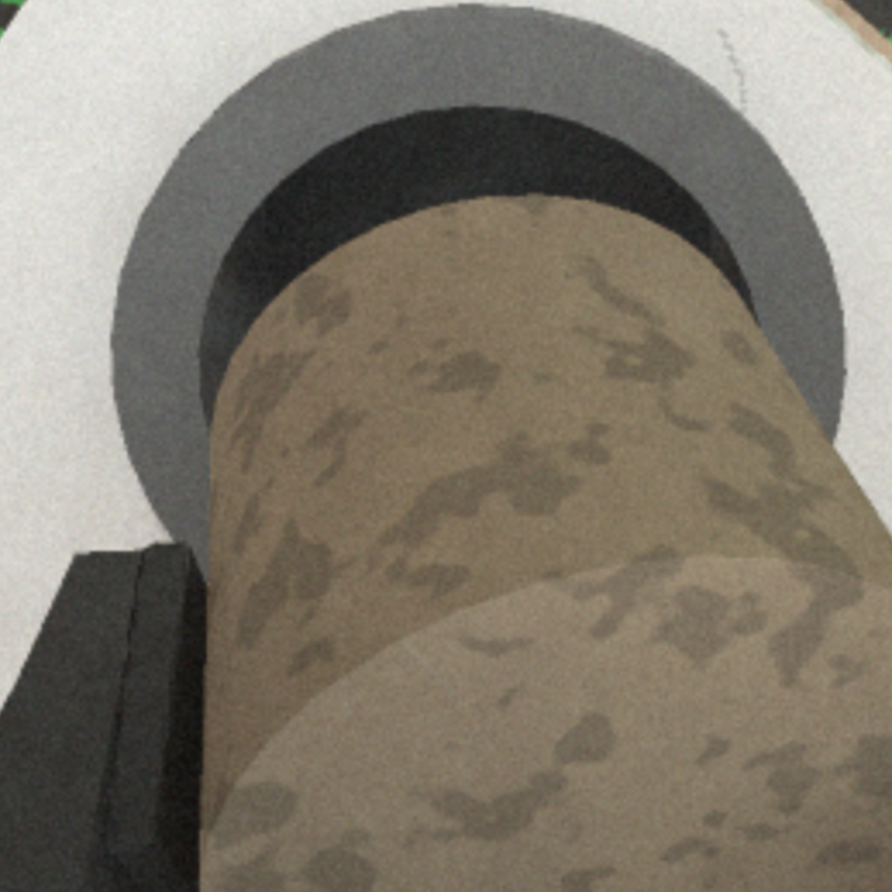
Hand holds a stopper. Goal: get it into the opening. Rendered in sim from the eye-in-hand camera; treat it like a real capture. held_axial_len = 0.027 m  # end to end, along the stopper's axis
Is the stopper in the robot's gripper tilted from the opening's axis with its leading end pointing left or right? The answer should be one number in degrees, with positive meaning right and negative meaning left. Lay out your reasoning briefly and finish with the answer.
Leading end at [496, 434]
20 mm back along its center line: [578, 721]
If it were straight, that would be at [492, 627]
The difference has a component of 90.3 px right
At about 23.17 px/mm, that's 90.3 / 23.17 = 3.9 mm
Its tail end leans asin(3.9 / 20) = 11° that way, so its leading end points left
=> -11
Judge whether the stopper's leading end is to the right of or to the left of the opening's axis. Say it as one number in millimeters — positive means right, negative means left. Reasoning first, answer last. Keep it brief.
Leading end at [496, 434], opening at [484, 384]
Gap along the axis ≈ 5.0 mm
Pushed straight in, it lands at [496, 397]
Its miss has a component of 13.1 px right
Scale that way ≈ 17.88 px/mm
Offset = 13.1 / 17.88 = 0.7 mm
=> 0.7
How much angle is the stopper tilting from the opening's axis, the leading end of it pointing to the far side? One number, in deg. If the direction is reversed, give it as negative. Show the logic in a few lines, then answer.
Leading end at [496, 434]
20 mm back along its center line: [578, 721]
If it were straight, that would be at [492, 627]
The difference has a component of 107.2 px to the far side
At about 19.81 px/mm, that's 107.2 / 19.81 = 5.4 mm
Its tail end leans asin(5.4 / 20) = 16° that way, so its leading end points to the near side
=> -16
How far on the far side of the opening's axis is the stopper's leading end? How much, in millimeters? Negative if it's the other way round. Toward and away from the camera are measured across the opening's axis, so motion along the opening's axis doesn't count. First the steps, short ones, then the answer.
Leading end at [496, 434], opening at [484, 384]
Gap along the axis ≈ 5.0 mm
Pushed straight in, it lands at [496, 397]
Its miss has a component of 12.5 px to the far side
Scale that way ≈ 16.48 px/mm
Offset = 12.5 / 16.48 = 0.8 mm
=> 0.8
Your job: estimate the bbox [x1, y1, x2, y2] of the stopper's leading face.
[212, 196, 759, 628]
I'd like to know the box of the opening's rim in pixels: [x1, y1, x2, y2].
[199, 106, 762, 627]
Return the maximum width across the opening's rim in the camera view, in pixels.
563
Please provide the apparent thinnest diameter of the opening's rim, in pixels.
519
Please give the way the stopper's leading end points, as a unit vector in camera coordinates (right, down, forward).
[-0.24, -0.63, 0.74]
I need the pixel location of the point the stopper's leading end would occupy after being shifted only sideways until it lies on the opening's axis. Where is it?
[482, 420]
